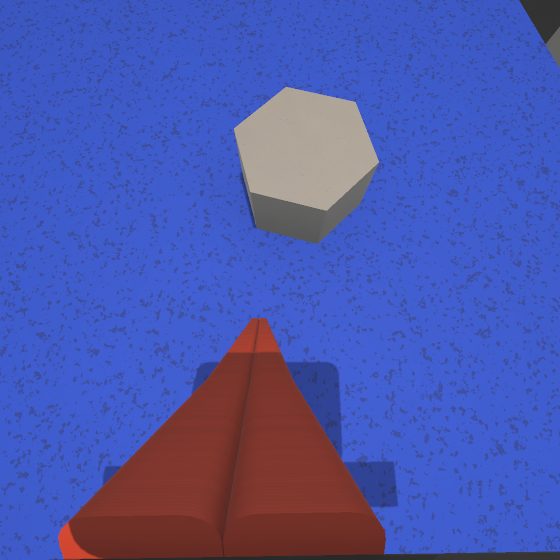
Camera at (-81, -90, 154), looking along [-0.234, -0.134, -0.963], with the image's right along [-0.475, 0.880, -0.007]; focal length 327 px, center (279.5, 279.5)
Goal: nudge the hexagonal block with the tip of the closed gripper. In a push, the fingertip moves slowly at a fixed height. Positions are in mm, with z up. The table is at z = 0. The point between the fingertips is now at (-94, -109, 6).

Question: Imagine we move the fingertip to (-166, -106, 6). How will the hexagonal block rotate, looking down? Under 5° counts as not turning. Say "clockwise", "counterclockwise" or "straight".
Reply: counterclockwise

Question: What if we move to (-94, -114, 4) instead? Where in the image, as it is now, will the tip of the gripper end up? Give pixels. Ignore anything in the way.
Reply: (249, 321)

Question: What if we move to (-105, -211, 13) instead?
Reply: (85, 202)

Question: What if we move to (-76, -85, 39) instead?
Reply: (288, 393)
